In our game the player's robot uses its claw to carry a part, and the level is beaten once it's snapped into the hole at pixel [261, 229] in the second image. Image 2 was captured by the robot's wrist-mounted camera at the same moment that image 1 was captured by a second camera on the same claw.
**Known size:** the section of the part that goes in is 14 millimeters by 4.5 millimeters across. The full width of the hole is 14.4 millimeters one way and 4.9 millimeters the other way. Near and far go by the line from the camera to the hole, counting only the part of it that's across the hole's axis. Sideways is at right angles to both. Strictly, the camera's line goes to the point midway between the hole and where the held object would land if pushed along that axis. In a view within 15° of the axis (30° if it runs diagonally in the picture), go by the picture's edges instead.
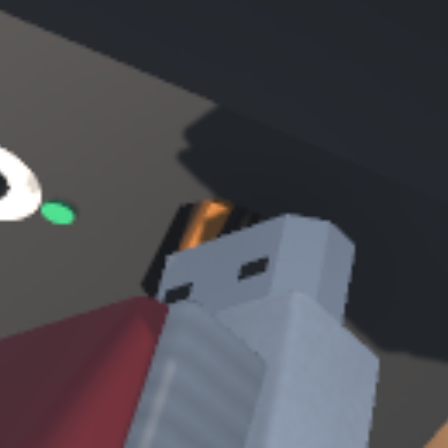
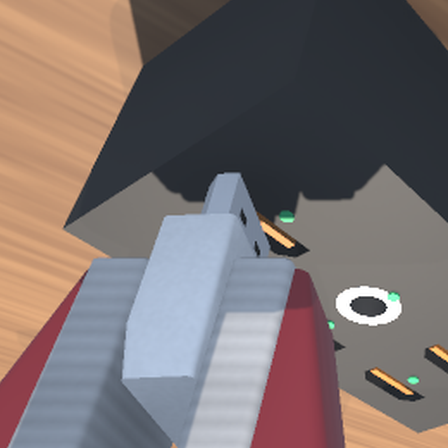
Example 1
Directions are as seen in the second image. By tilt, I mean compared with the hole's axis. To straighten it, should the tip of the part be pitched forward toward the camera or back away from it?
The tip should be pitched forward toward the camera.

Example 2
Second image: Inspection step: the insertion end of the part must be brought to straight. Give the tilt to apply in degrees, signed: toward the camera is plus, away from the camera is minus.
1.9°

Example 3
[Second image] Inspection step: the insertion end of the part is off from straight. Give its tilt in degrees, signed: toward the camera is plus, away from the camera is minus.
-1.9°

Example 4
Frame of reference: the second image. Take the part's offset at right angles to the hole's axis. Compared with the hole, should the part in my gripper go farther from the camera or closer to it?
It should go farther from the camera.

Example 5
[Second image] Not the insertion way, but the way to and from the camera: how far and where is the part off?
5.0 mm too close to the camera

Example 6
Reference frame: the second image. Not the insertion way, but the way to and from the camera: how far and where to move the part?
5.0 mm farther from the camera

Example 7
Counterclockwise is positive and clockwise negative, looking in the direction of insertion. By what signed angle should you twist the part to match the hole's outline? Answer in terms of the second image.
+32.6°

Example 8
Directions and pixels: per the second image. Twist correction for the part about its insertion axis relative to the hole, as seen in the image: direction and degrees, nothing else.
counterclockwise 32.6°

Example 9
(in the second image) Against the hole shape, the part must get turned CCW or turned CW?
CCW

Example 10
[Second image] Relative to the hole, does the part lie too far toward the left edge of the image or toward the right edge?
It lies too far toward the left edge.
